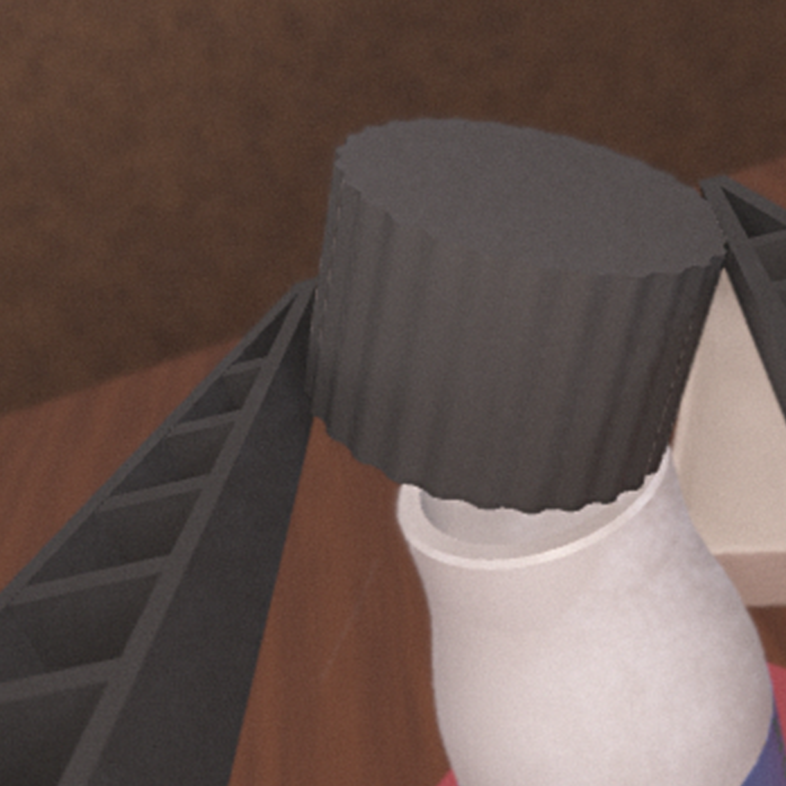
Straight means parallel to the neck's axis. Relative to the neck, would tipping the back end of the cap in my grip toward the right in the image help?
No
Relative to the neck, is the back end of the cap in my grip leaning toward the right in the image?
Yes
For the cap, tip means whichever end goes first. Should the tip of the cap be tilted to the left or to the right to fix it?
The tip should be tilted to the right.
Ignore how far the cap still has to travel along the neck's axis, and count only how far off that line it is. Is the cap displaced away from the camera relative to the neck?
No
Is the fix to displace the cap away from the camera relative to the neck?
Yes
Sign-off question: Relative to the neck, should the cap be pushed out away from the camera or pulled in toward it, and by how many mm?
Out away from the camera, 7.3 mm
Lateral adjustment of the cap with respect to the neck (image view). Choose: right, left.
Right
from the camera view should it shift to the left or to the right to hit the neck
to the right
